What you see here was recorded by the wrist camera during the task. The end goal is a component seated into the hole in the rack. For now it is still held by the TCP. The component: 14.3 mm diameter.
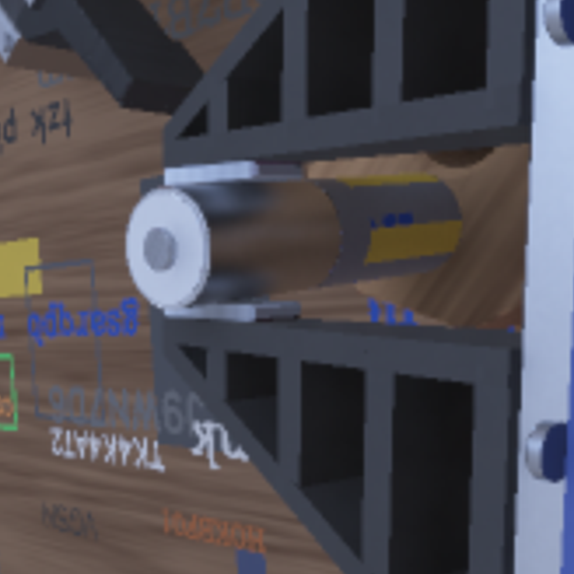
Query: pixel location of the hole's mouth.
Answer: (455, 113)
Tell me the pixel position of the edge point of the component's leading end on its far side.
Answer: (376, 221)
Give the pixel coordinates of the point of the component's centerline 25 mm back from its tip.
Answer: (304, 234)
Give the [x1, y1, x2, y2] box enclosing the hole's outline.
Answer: [409, 57, 504, 168]
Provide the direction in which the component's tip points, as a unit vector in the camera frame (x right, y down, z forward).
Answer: [0.79, -0.15, 0.59]
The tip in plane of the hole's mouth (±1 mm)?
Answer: yes
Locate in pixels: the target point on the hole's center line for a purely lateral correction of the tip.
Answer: (453, 113)
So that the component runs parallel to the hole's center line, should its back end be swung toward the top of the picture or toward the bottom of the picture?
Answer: up
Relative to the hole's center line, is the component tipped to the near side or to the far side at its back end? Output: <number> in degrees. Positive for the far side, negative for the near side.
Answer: -2
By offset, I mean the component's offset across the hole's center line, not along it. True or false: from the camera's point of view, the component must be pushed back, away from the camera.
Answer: False
